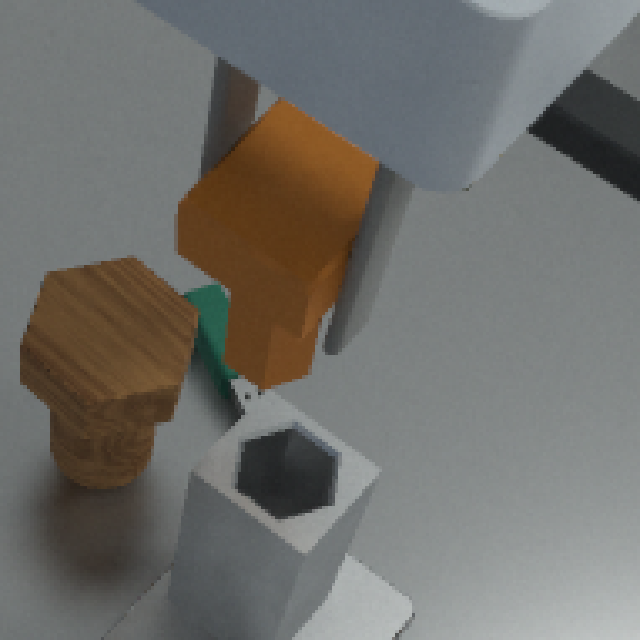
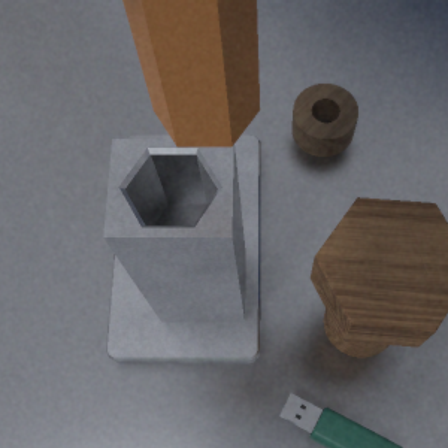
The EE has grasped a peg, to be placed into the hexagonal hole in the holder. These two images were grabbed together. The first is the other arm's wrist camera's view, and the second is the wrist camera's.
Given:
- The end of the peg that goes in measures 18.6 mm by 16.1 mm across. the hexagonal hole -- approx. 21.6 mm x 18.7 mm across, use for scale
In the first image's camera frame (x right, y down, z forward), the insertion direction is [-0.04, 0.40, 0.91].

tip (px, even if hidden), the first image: (269, 348)
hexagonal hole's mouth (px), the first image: (286, 469)
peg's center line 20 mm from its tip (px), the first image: (278, 290)
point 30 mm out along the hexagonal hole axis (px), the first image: (312, 386)
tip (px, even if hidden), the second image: (207, 112)
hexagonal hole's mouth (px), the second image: (170, 186)
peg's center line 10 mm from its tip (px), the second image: (199, 60)
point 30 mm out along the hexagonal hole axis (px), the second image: (136, 84)
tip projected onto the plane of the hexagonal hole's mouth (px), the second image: (221, 199)
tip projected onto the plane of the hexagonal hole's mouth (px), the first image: (249, 425)
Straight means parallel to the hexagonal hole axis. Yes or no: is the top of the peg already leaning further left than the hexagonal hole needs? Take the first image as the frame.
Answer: yes
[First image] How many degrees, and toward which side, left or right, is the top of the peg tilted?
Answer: 2 degrees, left
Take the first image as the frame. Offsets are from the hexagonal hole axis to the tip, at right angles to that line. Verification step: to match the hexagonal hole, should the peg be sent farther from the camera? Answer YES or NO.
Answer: NO
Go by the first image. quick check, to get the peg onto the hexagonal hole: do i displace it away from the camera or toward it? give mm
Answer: toward the camera, 7.8 mm
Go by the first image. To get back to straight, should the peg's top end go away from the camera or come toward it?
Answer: Away
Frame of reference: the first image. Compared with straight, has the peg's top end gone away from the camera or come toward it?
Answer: Toward
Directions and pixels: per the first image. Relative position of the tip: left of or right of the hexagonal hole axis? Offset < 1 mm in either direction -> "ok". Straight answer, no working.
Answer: left
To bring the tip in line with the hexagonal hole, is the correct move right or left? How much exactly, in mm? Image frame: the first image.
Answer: 9.5 mm right
